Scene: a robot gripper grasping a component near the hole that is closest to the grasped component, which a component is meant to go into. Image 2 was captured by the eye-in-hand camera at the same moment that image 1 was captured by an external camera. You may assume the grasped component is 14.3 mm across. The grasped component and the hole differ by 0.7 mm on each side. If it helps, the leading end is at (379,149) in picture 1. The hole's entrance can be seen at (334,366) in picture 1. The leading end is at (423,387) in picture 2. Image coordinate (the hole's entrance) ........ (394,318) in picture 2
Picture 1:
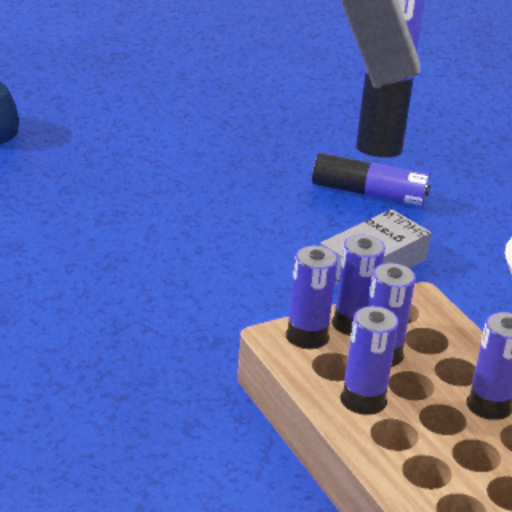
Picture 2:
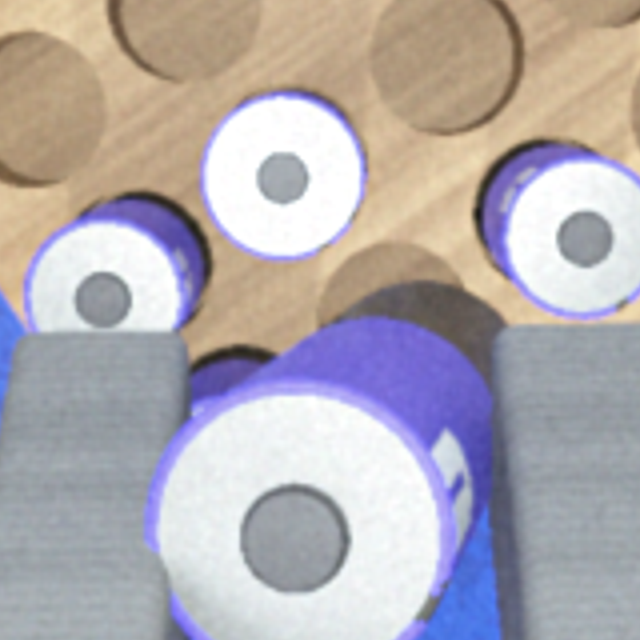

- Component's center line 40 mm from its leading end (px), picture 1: (397,19)
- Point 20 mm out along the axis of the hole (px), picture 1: (341,319)
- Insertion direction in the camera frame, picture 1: [-0.07, 0.79, 0.60]
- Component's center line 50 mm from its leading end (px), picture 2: (297,536)
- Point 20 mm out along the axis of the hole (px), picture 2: (399,340)
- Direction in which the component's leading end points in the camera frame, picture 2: [0.14, -0.19, 0.97]
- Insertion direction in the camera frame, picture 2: [-0.01, -0.19, 0.98]
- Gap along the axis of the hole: 84.6 mm
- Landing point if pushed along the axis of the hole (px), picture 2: (393,275)
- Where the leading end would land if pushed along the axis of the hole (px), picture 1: (347,368)

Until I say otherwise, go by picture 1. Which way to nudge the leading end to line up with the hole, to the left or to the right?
Left

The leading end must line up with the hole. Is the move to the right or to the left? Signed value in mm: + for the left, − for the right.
+4.3

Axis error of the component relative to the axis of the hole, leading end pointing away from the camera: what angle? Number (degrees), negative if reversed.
-9

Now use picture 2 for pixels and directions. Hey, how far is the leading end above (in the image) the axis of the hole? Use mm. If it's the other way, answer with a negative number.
+4.3

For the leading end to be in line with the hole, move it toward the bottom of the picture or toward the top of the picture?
Down
